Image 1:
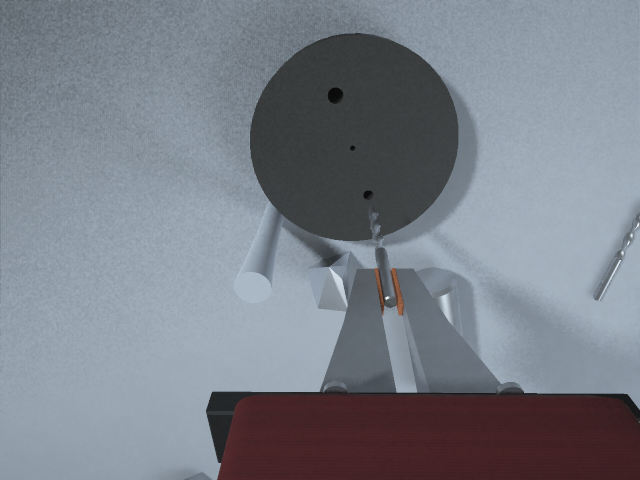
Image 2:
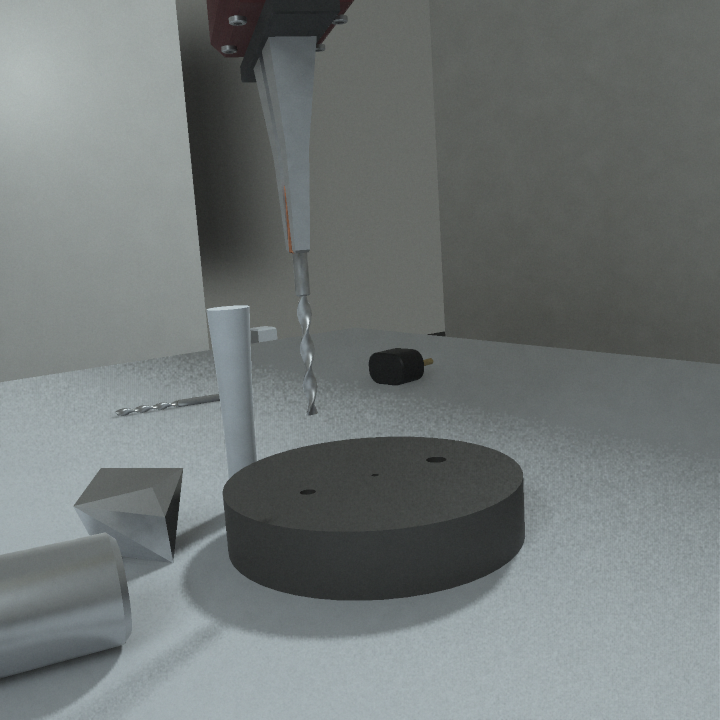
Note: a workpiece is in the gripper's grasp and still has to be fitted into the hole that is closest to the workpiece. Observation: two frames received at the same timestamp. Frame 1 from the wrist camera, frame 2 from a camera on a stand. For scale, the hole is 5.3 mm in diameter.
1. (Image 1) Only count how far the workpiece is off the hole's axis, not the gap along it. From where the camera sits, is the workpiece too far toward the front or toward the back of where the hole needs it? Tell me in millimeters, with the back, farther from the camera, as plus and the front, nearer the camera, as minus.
-3.3 mm
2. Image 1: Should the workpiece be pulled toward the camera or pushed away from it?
pushed
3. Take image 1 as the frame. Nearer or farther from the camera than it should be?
nearer
